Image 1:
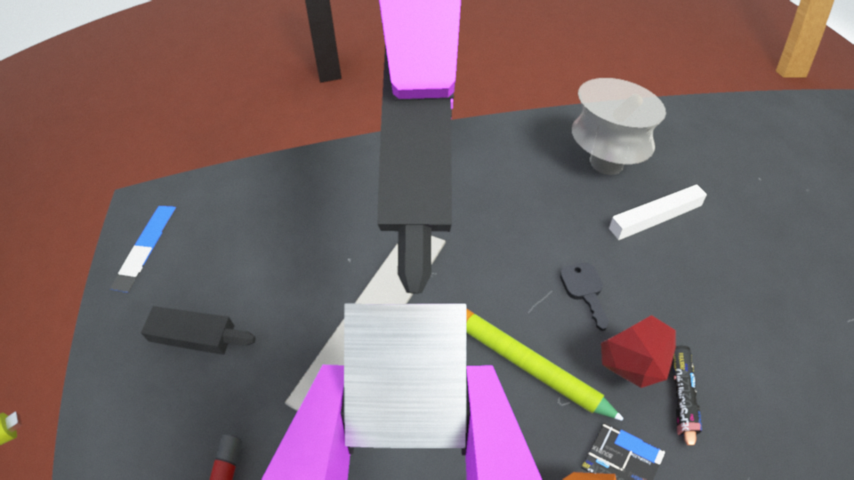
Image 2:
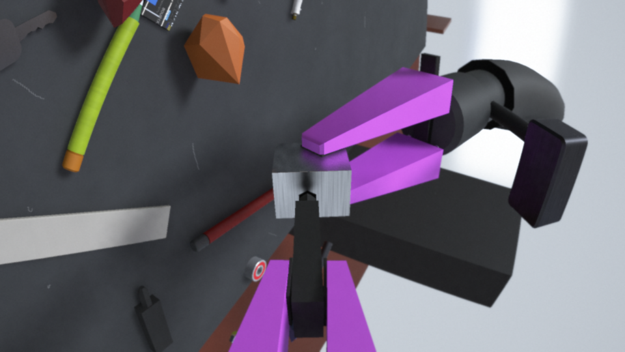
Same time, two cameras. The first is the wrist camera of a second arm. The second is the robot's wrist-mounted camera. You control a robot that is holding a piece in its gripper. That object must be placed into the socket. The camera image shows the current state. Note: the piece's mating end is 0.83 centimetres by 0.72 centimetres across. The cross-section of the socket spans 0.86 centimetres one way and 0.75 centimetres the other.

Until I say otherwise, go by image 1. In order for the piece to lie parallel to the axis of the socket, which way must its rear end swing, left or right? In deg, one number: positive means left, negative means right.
1

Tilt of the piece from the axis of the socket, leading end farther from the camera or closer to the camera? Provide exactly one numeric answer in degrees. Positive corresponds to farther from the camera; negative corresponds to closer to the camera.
-1

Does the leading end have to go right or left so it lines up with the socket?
left
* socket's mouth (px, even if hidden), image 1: (401, 306)
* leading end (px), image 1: (414, 293)
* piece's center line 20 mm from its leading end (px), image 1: (415, 212)
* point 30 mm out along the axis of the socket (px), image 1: (402, 185)
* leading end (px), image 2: (307, 197)
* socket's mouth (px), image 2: (307, 198)
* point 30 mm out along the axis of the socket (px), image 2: (309, 242)
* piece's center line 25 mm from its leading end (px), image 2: (307, 232)
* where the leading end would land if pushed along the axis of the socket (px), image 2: (307, 193)
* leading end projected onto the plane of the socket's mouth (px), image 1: (414, 306)

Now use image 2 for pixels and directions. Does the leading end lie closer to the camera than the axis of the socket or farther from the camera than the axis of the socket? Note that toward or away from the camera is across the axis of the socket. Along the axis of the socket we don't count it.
closer

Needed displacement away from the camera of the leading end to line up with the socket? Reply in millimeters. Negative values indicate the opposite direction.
3

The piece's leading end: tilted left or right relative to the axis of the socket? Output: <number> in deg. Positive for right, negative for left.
1
